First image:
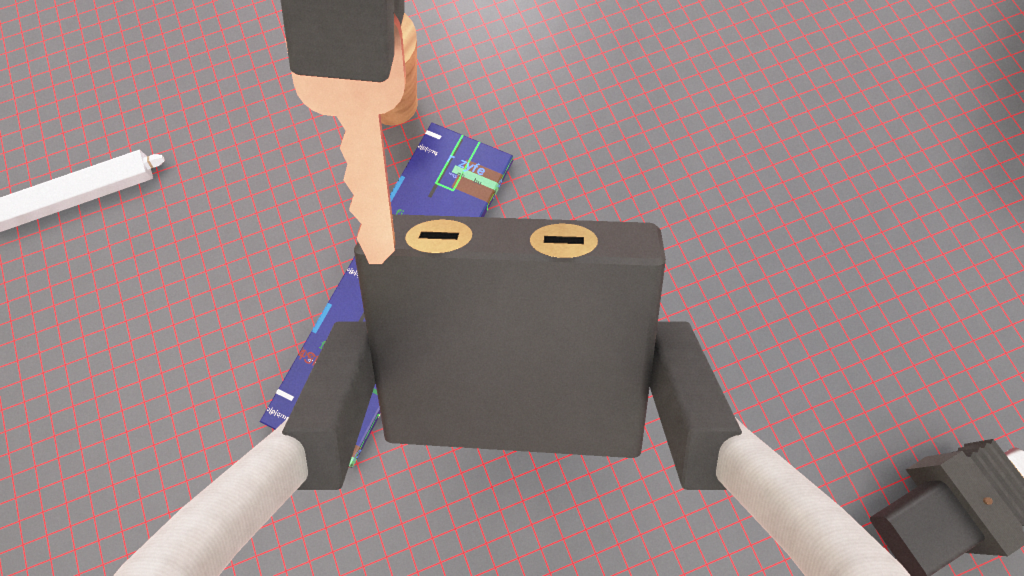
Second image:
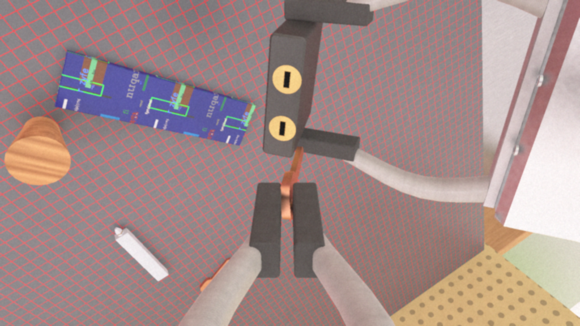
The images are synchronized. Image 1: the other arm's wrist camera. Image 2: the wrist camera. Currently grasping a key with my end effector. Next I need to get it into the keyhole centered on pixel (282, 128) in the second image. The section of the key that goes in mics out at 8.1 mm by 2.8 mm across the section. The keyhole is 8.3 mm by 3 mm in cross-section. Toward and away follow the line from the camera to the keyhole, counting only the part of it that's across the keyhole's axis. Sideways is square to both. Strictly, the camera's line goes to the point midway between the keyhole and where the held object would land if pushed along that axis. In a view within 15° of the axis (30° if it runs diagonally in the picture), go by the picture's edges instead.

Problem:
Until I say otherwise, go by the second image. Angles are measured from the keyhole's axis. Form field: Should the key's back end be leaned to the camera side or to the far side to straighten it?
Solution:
The back end should be leaned 2° to the far side.
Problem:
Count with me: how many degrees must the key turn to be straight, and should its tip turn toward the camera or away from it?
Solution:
2 degrees, toward the camera.
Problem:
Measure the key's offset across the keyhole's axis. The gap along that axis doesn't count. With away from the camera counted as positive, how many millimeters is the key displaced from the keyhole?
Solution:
7.4 mm
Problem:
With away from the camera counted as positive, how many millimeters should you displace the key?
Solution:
-7.4 mm
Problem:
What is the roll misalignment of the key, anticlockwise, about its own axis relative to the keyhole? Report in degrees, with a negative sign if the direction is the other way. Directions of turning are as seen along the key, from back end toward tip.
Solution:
9
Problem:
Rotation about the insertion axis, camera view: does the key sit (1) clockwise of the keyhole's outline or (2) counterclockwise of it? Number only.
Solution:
2
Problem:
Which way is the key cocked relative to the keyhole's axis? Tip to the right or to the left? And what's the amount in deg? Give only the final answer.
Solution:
3 degrees left
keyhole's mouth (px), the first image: [439, 235]
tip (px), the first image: [376, 259]
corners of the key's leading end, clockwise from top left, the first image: [370, 256], [382, 255], [381, 263], [369, 264]
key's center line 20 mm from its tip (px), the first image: [363, 169]
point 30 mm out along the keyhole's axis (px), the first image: [427, 95]
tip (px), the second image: [300, 150]
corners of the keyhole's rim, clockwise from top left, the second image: [280, 120], [285, 121], [284, 136], [278, 135]
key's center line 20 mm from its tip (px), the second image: [295, 170]
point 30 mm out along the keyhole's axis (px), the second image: [267, 158]
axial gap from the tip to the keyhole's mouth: 0.2 mm
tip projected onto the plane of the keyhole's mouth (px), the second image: [300, 150]
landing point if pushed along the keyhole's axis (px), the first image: [376, 260]
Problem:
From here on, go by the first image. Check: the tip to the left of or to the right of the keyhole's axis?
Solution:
left
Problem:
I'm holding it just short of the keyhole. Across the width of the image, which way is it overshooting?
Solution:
To the left.
